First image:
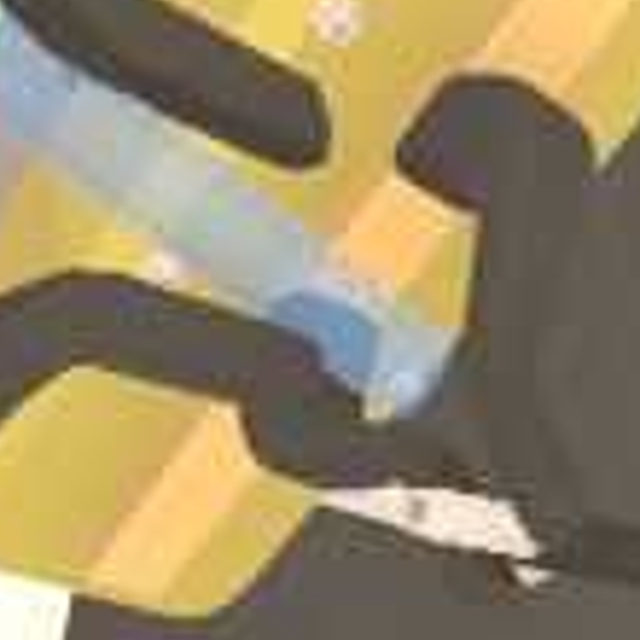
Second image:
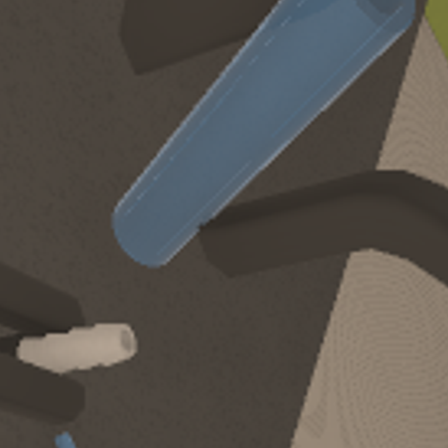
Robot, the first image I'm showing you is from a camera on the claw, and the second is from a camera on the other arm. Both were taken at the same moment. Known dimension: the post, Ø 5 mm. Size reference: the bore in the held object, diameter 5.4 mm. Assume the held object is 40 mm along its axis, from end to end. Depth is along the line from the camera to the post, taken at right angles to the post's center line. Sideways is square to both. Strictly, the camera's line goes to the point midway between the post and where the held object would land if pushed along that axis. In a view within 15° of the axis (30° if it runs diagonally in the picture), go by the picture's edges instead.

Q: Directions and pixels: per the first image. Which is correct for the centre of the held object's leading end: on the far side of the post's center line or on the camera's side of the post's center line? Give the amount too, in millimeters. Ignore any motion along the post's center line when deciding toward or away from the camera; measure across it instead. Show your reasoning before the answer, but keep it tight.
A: The first image: leading end at (422, 379), post at (416, 509)
The second image: leading end at (143, 233), post at (126, 340)
Let g be the gap along the axis, d the offset away from the first image's camera, and s the offset downward in the first image
s ≈ -10.7 mm
In the first image it looks 1.7 mm out along the axis: 0.71 g + 0.7 d + 0.04 s = 1.7
In the second image it looks 4.6 mm out along the axis: 0.84 g - 0.53 d + 0.1 s = 4.6
Solving: g = 5.3 mm, d = -2.3 mm
=> 2.3 mm to the camera's side

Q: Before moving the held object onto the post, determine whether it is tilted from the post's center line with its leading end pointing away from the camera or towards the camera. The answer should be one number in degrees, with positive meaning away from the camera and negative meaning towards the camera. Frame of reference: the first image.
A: -24

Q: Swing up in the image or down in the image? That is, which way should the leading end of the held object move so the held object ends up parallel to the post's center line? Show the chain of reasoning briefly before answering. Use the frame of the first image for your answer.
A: Leading end at (422, 379)
30 mm back along its center line: (93, 131)
If it were straight, that would be at (100, 273)
The difference has a component of 152.1 px up in the image
At about 15.12 px/mm, that's 152.1 / 15.12 = 10.1 mm
Its back end leans asin(10.1 / 30) = 20° that way, so its leading end points down in the image
=> Up
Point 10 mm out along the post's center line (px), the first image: (331, 491)
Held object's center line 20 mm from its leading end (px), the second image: (235, 131)
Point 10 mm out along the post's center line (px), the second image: (196, 327)
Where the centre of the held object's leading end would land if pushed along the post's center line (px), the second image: (105, 242)
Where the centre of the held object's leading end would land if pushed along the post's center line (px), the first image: (465, 394)
